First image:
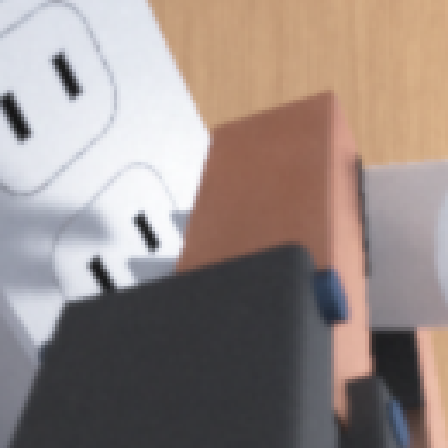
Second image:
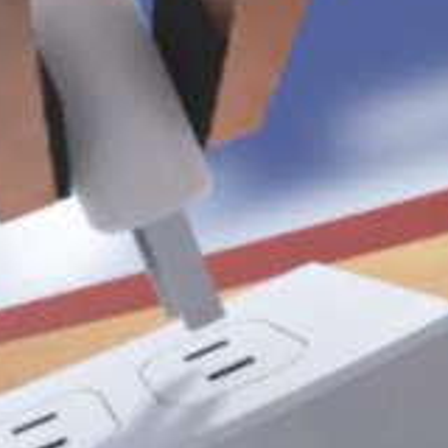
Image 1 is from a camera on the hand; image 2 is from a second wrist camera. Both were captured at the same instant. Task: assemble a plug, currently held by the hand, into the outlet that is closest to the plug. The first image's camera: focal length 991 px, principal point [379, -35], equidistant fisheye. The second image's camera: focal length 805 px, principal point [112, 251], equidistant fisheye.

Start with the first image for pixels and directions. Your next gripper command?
Tilt the plug's rear end 3 deg toward the bottom of the picture, pivoting on its leading end. Move the plug 1.0 mm toward the bottom of the picture and 0.5 mm further from the camera. Then guide it straight in.
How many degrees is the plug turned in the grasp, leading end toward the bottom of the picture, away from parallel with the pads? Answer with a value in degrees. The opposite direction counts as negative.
3
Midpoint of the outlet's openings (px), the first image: [125, 254]
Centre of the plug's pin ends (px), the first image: [155, 250]
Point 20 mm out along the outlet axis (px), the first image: [213, 261]
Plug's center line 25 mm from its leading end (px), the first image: [276, 249]
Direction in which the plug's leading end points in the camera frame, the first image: [-0.85, 0.18, 0.50]
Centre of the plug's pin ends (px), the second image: [196, 318]
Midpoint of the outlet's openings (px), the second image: [218, 359]
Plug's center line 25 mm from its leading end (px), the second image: [135, 172]
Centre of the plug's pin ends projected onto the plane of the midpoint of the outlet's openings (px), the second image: [211, 361]
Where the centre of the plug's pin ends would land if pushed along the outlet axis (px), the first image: [123, 248]
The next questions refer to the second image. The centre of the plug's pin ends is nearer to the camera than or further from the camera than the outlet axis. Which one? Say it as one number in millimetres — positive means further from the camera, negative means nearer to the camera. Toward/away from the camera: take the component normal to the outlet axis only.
0.0
